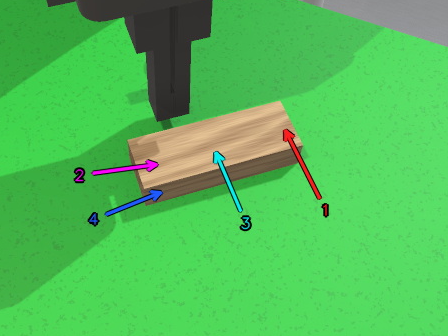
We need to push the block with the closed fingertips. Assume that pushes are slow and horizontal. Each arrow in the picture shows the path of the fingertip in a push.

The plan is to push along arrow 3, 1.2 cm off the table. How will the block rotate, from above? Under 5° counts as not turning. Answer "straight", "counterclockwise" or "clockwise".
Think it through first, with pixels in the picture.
The push goes from (240, 210) to (216, 153).
In the picture, it goes mostly up.
The center of mass is at (214, 151).
The push's line passes through the center of mass.
Pushing up, through the center of mass, slides it with almost no turn.
Answer: straight
